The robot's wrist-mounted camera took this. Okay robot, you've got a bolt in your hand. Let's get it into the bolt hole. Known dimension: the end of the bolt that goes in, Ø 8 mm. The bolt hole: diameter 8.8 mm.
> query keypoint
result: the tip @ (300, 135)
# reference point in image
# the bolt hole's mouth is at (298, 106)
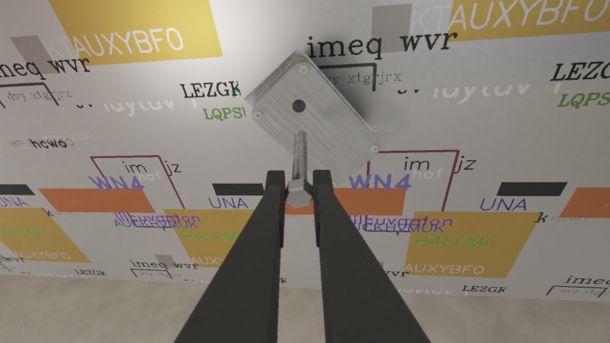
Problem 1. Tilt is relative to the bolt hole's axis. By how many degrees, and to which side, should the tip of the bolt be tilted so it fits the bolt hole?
8° to the left
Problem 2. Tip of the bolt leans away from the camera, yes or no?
No
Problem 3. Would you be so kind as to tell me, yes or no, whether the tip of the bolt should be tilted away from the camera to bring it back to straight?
Yes
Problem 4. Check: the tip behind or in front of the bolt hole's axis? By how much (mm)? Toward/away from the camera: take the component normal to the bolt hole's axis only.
Behind, 13 mm
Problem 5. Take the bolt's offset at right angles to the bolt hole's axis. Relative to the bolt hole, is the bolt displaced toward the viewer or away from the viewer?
Away from the viewer
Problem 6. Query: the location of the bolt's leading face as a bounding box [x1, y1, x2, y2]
[294, 130, 306, 140]
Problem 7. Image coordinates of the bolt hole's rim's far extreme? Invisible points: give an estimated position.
(300, 112)
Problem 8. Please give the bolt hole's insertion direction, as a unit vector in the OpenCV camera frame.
[-0.10, -0.47, 0.88]
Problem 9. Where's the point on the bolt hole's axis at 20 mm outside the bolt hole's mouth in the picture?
(301, 115)
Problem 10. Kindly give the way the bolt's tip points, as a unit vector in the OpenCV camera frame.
[0.00, -0.63, 0.78]
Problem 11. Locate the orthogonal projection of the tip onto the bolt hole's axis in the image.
(301, 114)
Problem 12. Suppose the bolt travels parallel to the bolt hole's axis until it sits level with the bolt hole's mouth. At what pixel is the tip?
(298, 125)
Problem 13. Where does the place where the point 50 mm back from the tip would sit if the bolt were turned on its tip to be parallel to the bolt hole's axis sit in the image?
(309, 174)
